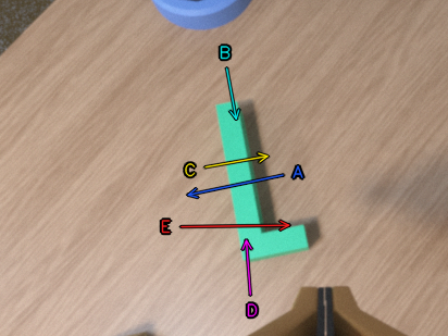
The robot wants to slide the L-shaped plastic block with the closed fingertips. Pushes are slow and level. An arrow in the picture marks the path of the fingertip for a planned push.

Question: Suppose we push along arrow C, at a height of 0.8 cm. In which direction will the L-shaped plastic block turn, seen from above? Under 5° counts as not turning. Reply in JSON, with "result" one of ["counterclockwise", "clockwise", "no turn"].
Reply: {"result": "clockwise"}
